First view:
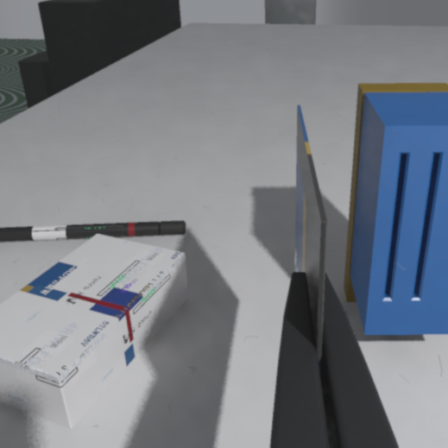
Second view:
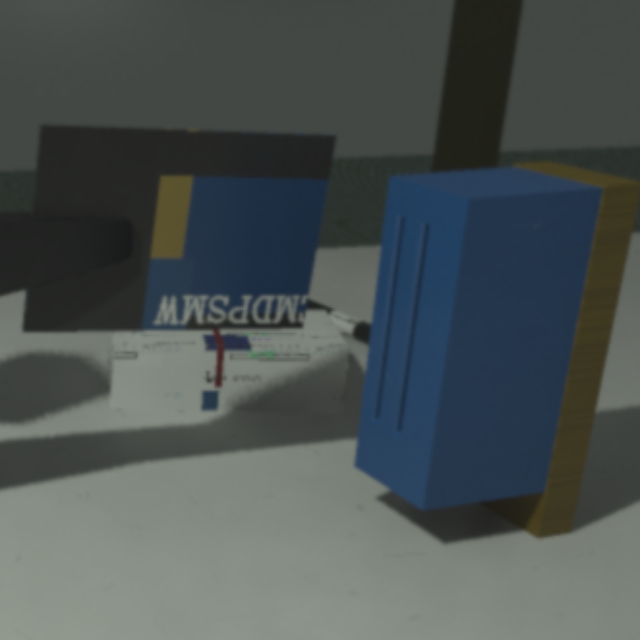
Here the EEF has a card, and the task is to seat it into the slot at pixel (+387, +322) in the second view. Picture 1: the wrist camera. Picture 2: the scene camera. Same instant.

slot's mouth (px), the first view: (395, 231)
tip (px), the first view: (297, 190)
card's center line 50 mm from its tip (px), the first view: (306, 266)
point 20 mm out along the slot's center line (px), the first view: (409, 264)
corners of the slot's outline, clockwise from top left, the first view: (401, 155), (407, 155), (390, 298), (384, 298)
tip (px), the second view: (318, 234)
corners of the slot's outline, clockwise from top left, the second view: (398, 218), (403, 219), (377, 420), (373, 417)
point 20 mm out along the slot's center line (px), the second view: (320, 329)
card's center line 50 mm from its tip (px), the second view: (156, 233)
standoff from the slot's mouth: 2 mm
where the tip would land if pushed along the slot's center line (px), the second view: (326, 234)
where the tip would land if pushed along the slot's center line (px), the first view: (296, 187)
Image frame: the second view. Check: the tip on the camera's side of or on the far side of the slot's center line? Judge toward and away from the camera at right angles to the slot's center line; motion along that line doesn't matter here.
far side
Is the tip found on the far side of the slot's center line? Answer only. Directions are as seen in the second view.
yes
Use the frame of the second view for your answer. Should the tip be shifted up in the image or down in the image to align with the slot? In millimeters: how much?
down, 25 mm
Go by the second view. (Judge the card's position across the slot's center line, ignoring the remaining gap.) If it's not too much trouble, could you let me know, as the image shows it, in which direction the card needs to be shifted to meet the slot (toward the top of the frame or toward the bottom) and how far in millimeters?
Toward the bottom of the frame, 25 mm
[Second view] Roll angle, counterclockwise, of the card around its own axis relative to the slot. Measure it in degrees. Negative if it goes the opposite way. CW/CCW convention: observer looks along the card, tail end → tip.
0
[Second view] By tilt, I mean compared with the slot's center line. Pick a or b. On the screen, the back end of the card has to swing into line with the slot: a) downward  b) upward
a
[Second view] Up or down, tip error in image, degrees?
Down 5°
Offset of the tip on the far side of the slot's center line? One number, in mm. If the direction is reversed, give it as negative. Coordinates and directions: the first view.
-26
